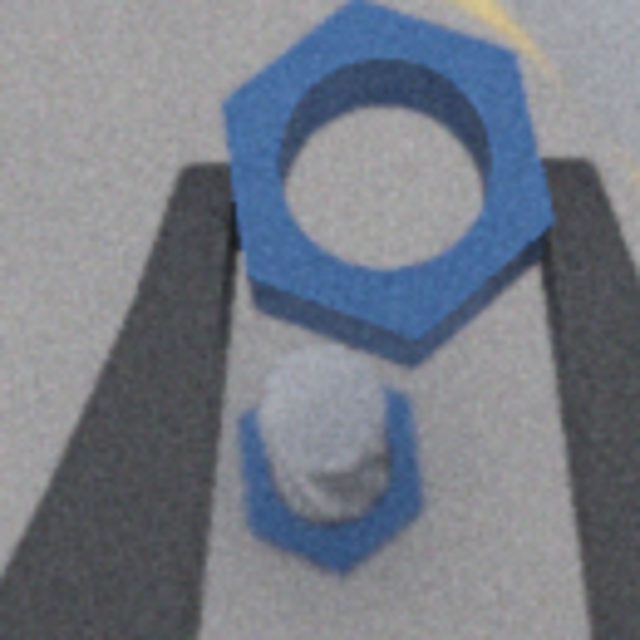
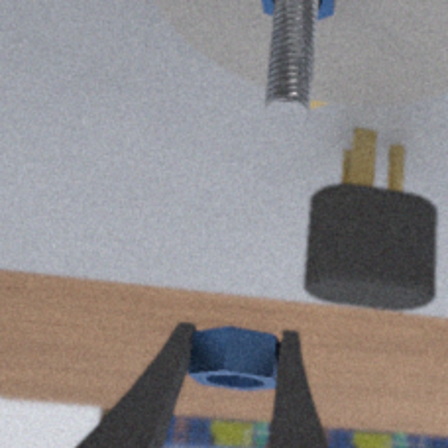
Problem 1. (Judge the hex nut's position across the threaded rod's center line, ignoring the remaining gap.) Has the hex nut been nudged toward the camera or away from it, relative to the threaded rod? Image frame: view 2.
Away from it
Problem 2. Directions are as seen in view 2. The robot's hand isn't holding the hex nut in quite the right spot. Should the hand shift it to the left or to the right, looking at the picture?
It should shift it to the right.
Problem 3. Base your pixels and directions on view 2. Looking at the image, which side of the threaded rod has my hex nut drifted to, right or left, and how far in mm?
Left, 3.9 mm
